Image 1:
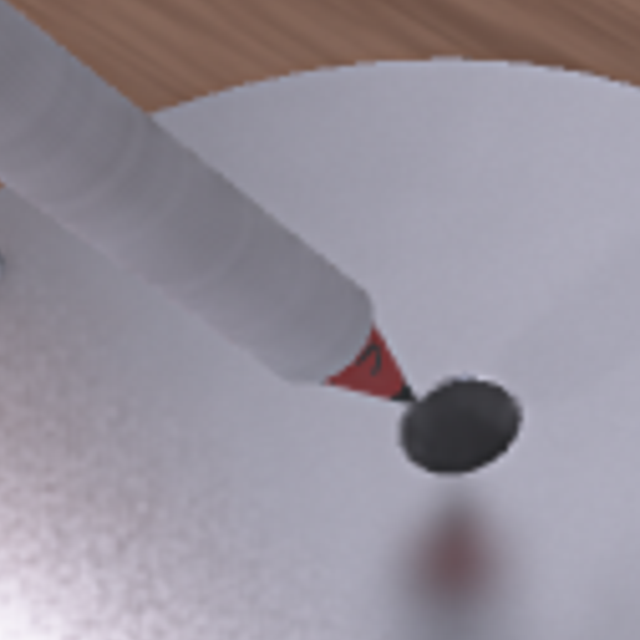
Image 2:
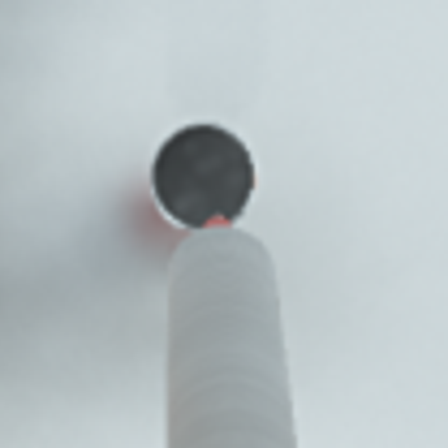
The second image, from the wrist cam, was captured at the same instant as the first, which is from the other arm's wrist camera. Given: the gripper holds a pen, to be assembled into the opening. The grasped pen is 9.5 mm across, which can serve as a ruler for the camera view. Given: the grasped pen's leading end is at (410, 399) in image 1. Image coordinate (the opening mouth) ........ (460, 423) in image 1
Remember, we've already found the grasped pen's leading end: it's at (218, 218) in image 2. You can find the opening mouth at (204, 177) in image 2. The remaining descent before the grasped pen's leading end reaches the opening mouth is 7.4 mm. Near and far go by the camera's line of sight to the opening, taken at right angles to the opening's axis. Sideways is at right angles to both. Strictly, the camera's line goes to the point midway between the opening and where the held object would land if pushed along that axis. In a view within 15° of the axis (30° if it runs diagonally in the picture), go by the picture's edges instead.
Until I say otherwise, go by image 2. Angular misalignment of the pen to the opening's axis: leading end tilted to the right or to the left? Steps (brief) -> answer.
Leading end at (218, 218)
30 mm back along its center line: (227, 375)
If it were straight, that would be at (282, 277)
The difference has a component of 52.1 px to the left
At about 12.7 px/mm, that's 52.1 / 12.7 = 4.1 mm
Its tail end leans asin(4.1 / 30) = 8° that way, so its leading end points to the right
So: Right

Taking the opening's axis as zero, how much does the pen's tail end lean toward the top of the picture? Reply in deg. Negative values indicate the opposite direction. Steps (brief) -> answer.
Leading end at (218, 218)
30 mm back along its center line: (227, 375)
If it were straight, that would be at (282, 277)
The difference has a component of 99.6 px toward the bottom of the picture
At about 12.95 px/mm, that's 99.6 / 12.95 = 7.7 mm
Its tail end leans asin(7.7 / 30) = 15° that way, so its leading end points toward the top of the picture
So: -15

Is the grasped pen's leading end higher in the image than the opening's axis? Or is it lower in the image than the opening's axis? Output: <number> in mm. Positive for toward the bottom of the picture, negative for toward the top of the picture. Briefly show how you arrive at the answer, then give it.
Leading end at (218, 218), opening at (204, 177)
Gap along the axis ≈ 7.4 mm
Pushed straight in, it lands at (205, 207)
Its miss has a component of 29.8 px toward the bottom of the picture
Scale that way ≈ 10.29 px/mm
Offset = 29.8 / 10.29 = 2.9 mm
So: 2.9
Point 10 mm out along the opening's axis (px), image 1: (427, 360)
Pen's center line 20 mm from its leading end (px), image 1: (259, 286)
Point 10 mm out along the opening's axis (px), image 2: (221, 191)
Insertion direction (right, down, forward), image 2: [-0.14, 0.02, 0.99]
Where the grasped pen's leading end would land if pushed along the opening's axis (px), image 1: (435, 445)

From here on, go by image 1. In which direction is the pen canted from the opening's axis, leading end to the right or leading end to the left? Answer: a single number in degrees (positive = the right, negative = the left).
17

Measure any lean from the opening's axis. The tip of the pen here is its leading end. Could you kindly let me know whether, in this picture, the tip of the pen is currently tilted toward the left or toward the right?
The tip is tilted toward the right.
